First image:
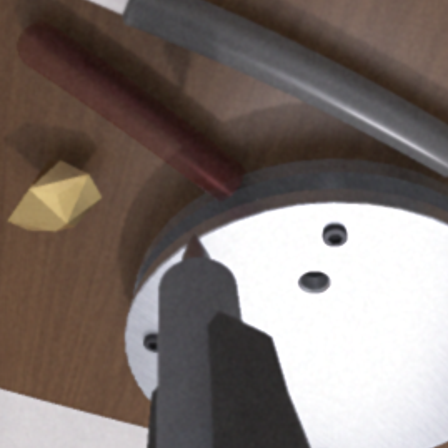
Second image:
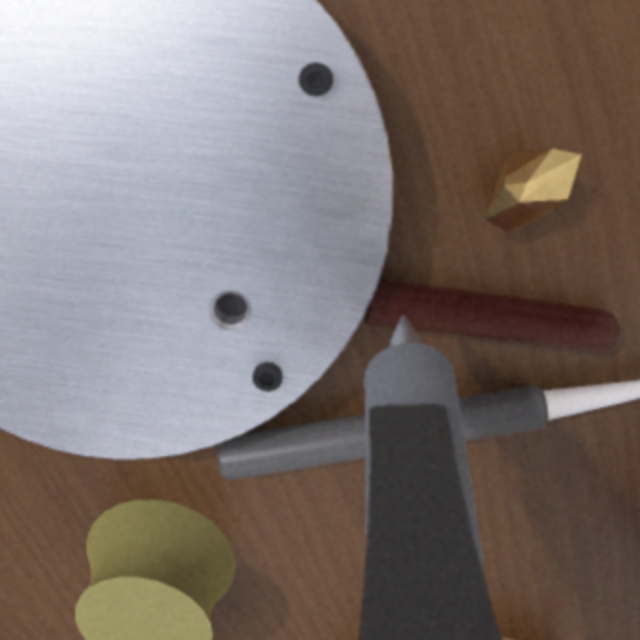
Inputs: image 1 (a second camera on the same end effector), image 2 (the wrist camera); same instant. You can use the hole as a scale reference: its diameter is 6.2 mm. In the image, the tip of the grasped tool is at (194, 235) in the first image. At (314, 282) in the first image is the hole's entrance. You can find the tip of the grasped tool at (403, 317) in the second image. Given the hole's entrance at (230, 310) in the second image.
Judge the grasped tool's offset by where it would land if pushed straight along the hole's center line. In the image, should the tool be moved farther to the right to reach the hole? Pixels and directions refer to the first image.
Yes

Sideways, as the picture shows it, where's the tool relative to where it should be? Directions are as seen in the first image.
Too far left

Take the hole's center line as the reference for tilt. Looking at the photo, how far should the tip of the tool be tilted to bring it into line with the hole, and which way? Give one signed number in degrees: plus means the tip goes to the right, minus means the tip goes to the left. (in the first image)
8.4°

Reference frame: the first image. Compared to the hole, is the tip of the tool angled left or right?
Left.

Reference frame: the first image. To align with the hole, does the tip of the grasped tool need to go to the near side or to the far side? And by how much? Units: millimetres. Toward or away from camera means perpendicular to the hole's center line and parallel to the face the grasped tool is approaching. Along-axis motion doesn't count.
Far side, 17.3 mm

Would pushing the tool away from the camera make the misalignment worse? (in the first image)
No

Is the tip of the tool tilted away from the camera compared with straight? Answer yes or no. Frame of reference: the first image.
yes
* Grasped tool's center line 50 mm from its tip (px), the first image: (207, 442)
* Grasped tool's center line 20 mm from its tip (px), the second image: (410, 391)
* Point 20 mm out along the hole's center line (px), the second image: (216, 358)
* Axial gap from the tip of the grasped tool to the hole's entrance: 6.1 mm
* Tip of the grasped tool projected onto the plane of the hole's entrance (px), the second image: (399, 304)
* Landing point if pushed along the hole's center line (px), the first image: (197, 214)

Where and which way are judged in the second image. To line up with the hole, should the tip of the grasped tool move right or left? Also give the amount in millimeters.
Left, 30.5 mm

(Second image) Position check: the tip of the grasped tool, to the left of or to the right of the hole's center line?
Right

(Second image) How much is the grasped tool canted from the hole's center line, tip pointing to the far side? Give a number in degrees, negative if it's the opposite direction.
-11.3

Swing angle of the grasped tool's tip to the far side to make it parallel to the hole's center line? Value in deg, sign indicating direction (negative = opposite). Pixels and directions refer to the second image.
11.3
